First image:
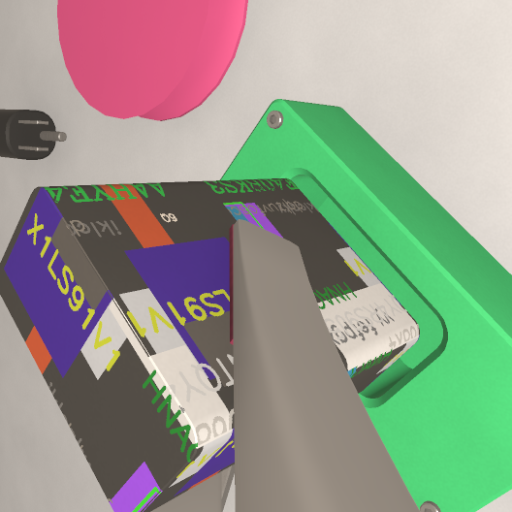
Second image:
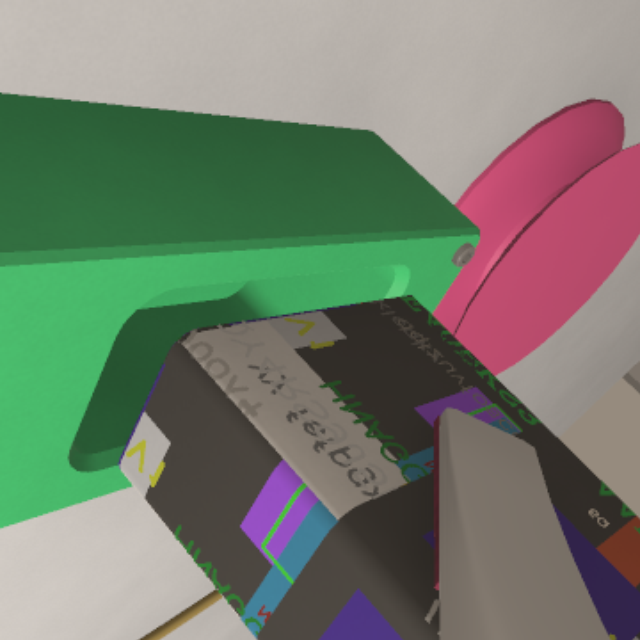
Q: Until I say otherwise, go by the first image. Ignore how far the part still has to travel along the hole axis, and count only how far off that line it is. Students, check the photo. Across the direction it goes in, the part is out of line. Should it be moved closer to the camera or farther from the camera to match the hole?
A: Closer

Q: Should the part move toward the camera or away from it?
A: toward

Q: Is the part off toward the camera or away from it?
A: away

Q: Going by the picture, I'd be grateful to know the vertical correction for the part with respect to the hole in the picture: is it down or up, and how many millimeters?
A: Down, 1.4 mm

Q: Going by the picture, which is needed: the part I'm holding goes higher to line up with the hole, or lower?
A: lower
